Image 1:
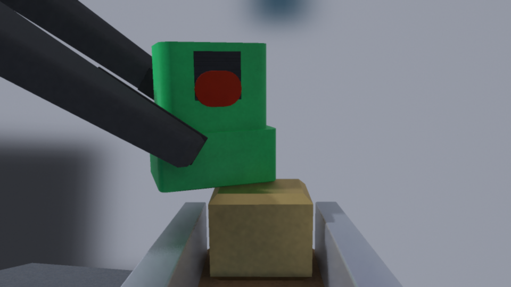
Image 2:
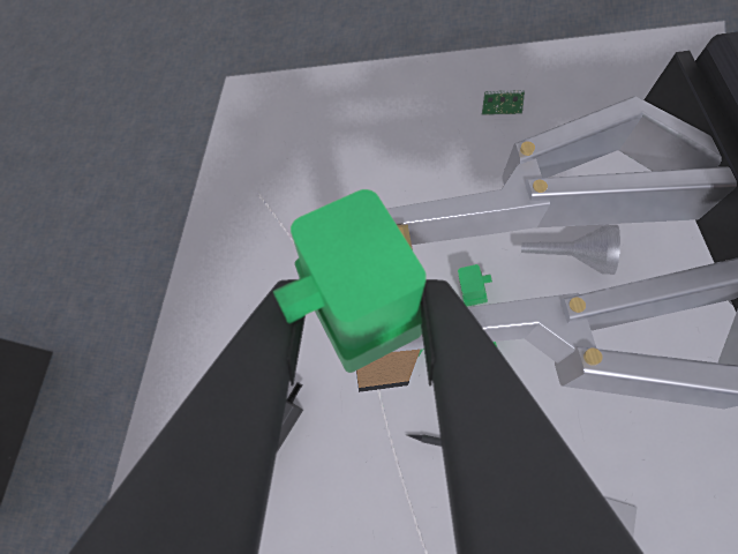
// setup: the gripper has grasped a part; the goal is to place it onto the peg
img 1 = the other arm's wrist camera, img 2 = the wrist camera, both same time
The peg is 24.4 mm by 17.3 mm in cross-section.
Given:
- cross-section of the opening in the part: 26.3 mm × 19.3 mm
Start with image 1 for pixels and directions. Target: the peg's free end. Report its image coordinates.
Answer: (260, 185)
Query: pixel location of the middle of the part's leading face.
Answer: (210, 176)
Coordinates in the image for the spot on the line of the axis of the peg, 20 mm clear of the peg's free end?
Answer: (260, 106)
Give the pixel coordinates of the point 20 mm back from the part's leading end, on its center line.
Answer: (208, 103)
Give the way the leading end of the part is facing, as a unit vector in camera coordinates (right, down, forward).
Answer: [0.01, 0.98, 0.18]
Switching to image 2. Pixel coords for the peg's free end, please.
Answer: (385, 260)
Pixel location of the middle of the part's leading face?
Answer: (360, 308)
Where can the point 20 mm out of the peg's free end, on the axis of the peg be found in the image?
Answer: (387, 226)
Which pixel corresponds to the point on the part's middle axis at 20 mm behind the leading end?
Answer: (358, 279)
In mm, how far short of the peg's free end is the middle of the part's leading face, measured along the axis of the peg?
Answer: 0.1 mm
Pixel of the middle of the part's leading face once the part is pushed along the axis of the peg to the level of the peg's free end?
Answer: (360, 308)
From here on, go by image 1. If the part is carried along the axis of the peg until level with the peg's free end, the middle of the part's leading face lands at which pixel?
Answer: (210, 176)
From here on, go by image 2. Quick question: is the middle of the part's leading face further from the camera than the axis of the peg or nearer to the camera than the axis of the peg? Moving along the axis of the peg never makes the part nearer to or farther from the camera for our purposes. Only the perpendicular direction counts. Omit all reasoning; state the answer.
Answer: nearer
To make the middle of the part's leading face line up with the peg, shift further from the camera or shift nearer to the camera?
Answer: further
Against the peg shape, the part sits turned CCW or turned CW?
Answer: CCW
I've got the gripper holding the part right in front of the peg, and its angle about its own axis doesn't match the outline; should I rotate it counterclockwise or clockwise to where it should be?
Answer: Rotate it 20° clockwise.
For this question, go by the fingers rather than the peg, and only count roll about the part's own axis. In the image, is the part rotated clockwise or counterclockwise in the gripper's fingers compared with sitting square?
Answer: counterclockwise
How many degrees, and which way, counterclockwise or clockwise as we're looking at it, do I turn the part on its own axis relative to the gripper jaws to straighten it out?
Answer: 28 degrees clockwise
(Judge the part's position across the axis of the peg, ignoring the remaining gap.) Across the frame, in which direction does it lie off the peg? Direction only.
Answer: left
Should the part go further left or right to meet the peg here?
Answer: right
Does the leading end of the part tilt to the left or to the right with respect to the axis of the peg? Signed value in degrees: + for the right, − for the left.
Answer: 0
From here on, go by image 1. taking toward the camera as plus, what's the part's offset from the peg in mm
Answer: -10.0 mm
